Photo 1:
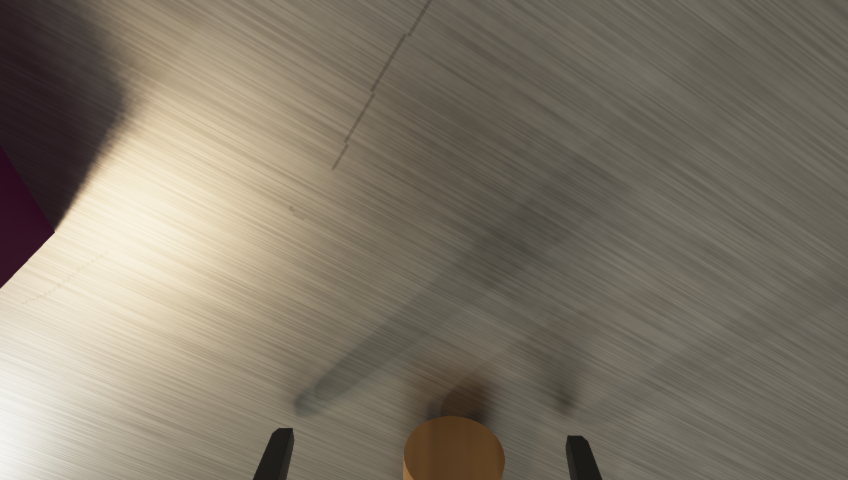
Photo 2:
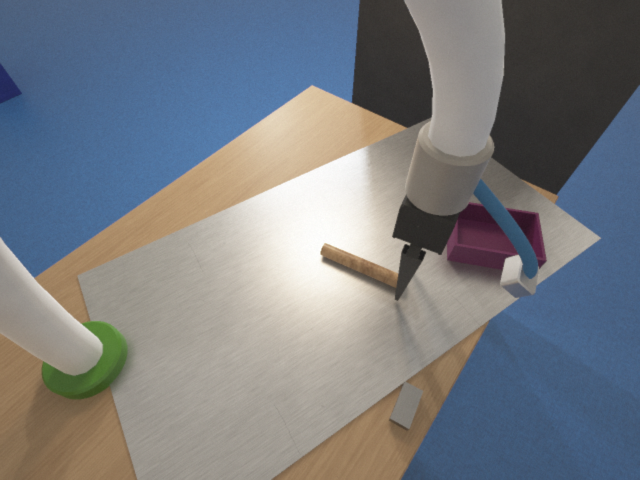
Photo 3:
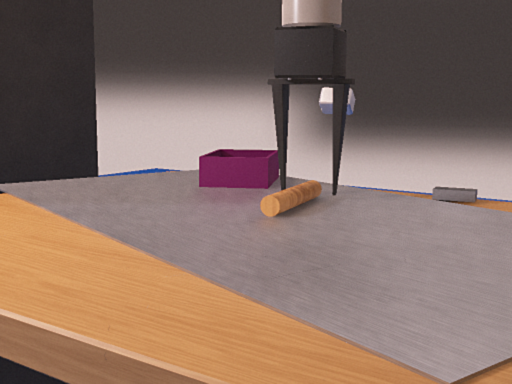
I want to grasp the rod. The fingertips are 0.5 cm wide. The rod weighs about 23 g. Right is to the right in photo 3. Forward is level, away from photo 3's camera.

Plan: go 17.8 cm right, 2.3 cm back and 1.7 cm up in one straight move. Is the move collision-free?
Yes.
